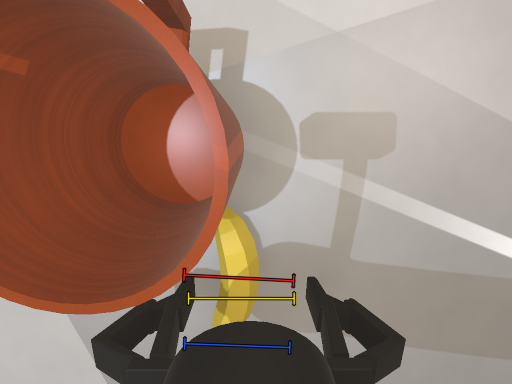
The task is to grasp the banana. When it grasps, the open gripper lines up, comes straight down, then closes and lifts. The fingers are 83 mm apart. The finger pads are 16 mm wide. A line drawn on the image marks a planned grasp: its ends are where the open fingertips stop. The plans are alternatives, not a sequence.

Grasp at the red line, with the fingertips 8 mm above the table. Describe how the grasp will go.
It's held firmly, and lifts cleanly.

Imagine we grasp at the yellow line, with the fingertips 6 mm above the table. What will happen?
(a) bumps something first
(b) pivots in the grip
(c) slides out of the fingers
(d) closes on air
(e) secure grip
e
